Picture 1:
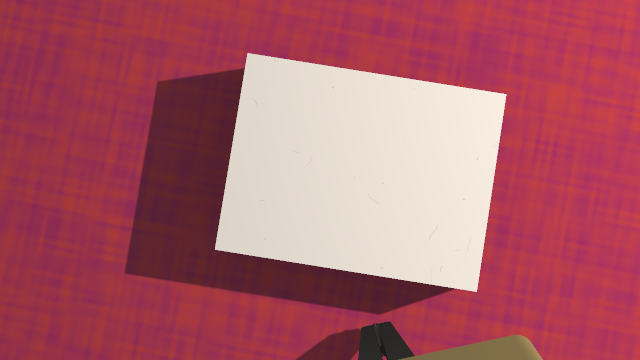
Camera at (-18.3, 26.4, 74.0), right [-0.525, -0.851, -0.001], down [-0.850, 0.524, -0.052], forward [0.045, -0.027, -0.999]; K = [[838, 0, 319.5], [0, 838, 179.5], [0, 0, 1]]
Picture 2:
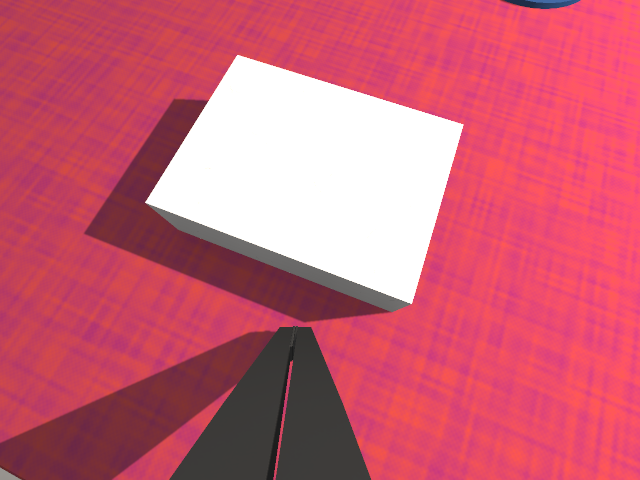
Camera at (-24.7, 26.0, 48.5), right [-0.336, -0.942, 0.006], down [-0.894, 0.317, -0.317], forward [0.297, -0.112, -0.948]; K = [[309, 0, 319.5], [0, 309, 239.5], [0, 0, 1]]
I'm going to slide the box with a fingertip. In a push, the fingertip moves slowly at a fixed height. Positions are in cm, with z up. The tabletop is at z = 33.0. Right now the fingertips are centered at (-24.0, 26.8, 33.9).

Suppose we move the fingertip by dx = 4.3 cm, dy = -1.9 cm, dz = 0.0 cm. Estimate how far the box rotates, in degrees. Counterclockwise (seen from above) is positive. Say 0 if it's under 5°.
0

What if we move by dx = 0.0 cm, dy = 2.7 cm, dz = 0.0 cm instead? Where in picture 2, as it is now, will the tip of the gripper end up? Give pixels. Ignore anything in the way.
(237, 354)

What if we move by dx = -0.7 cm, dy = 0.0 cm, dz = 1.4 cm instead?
(298, 348)

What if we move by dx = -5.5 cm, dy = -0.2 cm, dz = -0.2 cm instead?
(343, 464)

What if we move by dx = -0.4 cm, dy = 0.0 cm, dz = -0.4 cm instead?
(299, 341)

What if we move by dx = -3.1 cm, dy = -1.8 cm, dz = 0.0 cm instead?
(357, 388)

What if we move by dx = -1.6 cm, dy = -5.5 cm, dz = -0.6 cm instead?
(417, 326)
